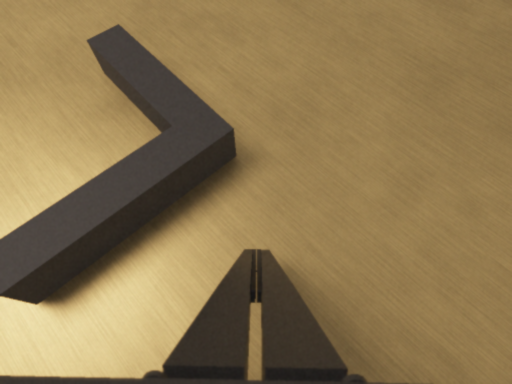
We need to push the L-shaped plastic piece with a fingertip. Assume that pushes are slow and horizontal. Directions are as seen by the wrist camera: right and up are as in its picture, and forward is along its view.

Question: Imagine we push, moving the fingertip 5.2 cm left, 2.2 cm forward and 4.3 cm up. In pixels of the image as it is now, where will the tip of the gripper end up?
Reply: (157, 162)

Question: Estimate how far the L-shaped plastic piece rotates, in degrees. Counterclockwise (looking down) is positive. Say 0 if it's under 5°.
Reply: 0
